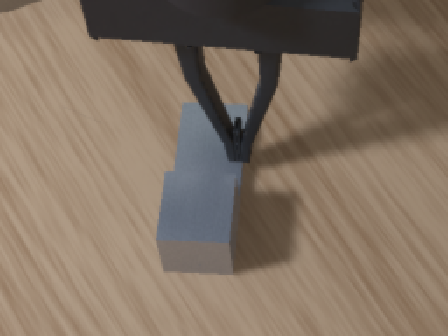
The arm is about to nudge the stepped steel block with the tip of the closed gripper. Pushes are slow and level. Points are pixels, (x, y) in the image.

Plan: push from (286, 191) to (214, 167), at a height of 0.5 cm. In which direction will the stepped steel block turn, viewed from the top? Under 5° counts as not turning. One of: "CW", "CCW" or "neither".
CCW

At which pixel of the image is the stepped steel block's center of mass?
(202, 202)

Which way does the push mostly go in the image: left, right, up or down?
left
